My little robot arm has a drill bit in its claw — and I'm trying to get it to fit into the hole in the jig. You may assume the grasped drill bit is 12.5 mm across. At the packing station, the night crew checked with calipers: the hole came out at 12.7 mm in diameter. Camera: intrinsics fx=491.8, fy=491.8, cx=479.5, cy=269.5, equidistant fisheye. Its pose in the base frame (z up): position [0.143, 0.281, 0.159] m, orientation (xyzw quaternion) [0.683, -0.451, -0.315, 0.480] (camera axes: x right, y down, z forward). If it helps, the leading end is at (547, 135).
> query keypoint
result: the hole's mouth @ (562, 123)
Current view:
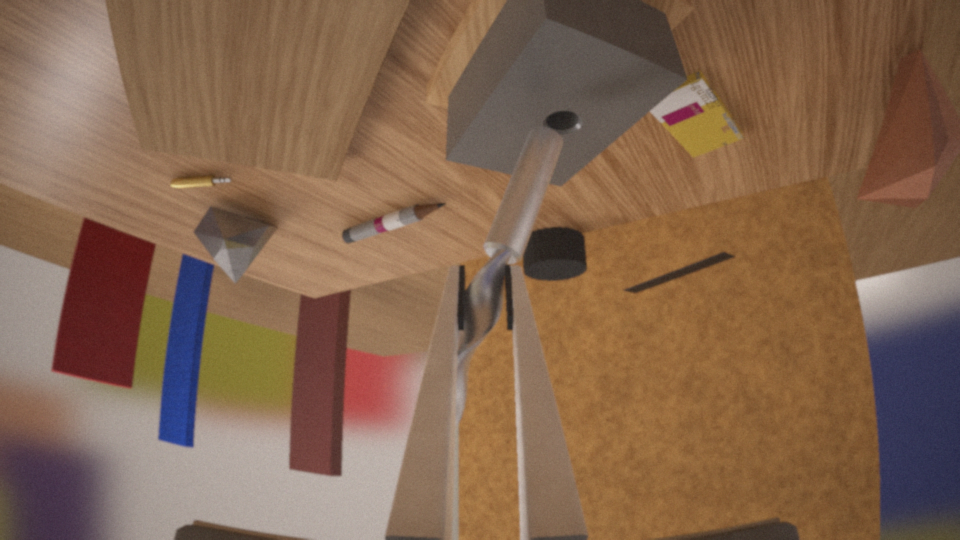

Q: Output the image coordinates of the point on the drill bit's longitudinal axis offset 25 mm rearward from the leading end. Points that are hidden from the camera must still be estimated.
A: (524, 193)

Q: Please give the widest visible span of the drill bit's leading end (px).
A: 28

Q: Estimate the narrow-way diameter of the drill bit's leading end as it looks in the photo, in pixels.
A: 17

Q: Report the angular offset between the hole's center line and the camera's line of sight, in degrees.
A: 53

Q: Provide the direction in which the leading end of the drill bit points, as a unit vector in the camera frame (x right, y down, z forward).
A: [0.35, -0.88, 0.32]

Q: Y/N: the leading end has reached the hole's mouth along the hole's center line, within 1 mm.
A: No

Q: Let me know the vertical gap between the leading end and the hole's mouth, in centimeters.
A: 1.24

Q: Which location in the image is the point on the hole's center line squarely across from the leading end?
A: (565, 150)

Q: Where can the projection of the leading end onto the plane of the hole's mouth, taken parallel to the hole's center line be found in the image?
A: (544, 108)

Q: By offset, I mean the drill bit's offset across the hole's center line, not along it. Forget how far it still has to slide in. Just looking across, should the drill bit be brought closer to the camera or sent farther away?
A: farther away

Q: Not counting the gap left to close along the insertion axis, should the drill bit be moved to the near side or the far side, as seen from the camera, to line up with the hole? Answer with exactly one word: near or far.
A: far

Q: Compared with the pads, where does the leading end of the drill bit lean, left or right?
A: Right

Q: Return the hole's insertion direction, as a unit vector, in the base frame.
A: [0.00, 0.00, -1.00]

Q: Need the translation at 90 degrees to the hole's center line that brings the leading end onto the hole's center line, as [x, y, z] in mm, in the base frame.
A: [-4.8, -10.7, 0.0]

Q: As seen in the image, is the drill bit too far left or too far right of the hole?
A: Too far left

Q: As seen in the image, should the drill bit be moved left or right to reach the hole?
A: Right

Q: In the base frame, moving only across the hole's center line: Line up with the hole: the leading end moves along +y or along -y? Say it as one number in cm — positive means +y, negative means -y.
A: -1.07

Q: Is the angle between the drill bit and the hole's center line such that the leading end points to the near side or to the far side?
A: Far side

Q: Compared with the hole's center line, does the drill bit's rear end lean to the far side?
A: No

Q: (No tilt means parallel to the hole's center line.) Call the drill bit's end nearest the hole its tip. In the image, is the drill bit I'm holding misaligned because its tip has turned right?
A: Yes

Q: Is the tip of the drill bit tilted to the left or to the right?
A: The tip is tilted to the right.
